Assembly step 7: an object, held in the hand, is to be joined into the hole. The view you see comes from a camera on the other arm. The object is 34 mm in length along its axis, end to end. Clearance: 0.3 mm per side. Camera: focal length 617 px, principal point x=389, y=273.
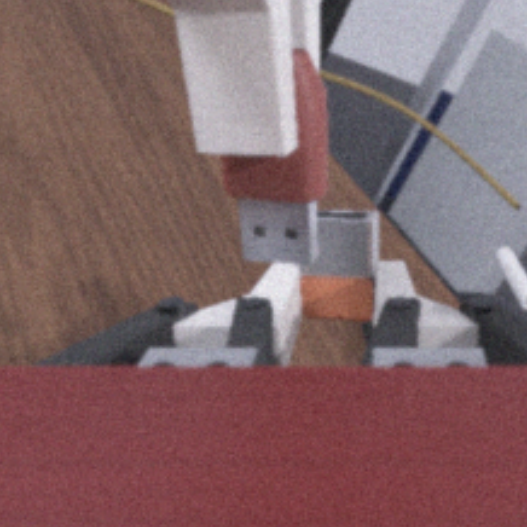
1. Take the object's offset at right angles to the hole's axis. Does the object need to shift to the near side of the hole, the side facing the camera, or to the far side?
far
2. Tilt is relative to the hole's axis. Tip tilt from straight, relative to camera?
9° away from the camera.
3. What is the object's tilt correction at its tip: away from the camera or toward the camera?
The tip needs 9° toward the camera.
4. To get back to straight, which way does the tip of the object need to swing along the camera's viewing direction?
Toward the camera
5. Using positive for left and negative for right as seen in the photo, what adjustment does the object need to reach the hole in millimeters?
-11 mm
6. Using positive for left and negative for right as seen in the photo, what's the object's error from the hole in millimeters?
+11 mm
